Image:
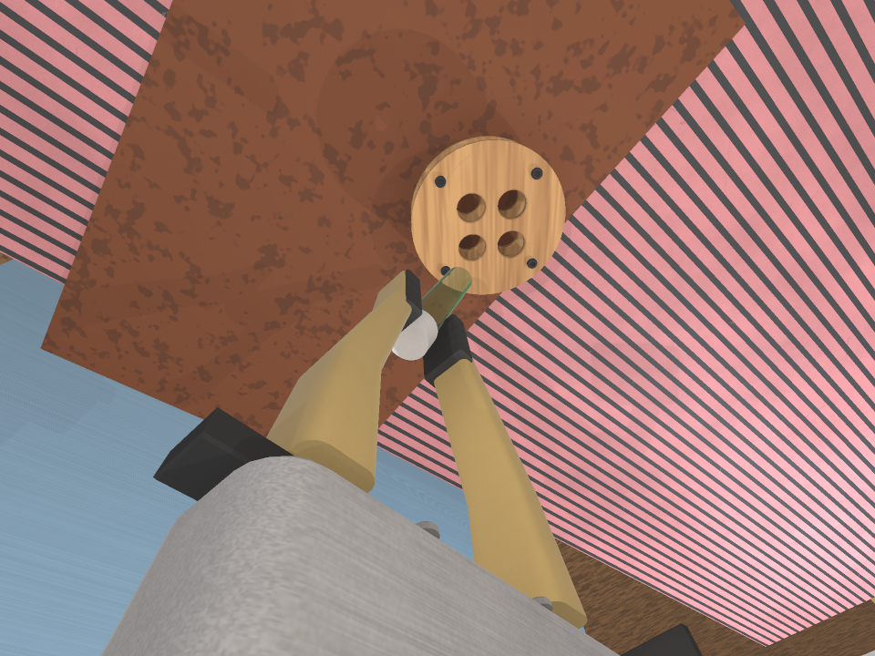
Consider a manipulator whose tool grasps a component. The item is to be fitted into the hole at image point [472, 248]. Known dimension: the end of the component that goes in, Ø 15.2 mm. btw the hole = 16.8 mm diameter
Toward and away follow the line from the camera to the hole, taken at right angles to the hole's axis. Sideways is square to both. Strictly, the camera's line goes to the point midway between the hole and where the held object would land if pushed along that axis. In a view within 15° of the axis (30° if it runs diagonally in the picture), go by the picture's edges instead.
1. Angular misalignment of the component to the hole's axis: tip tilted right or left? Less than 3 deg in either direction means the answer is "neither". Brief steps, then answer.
Tip at (459, 279)
50 mm back along its center line: (430, 313)
If it were straight, that would be at (471, 322)
The difference has a component of 35.9 px left
At about 2.17 px/mm, that's 35.9 / 2.17 = 16.5 mm
Its rear end leans asin(16.5 / 50) = 19° that way, so its tip points right
Answer: right
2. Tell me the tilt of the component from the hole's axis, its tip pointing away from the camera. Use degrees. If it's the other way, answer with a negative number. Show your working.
Tip at (459, 279)
50 mm back along its center line: (430, 313)
If it were straight, that would be at (471, 322)
The difference has a component of 18.5 px towards the camera
At about 1.91 px/mm, that's 18.5 / 1.91 = 9.7 mm
Its rear end leans asin(9.7 / 50) = 11° that way, so its tip points away from the camera
Answer: 11
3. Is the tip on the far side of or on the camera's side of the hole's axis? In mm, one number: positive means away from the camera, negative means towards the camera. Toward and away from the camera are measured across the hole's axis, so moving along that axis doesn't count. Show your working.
Tip at (459, 279), hole at (472, 248)
Gap along the axis ≈ 27.7 mm
Pushed straight in, it lands at (454, 261)
Its miss has a component of 6.5 px away from the camera
Scale that way ≈ 1.53 px/mm
Offset = 6.5 / 1.53 = 4.2 mm
Answer: 4.2
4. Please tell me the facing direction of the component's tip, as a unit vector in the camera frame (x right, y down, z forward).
[0.32, -0.42, 0.85]
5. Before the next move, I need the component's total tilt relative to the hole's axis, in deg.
23 deg
